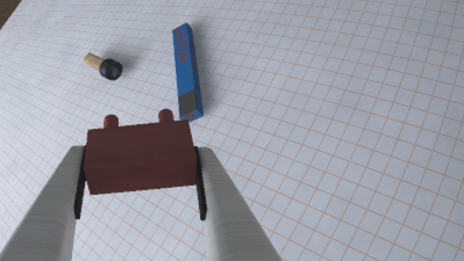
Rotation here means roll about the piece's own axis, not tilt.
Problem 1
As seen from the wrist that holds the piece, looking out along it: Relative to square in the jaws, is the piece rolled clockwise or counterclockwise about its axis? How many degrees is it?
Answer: 6° counterclockwise
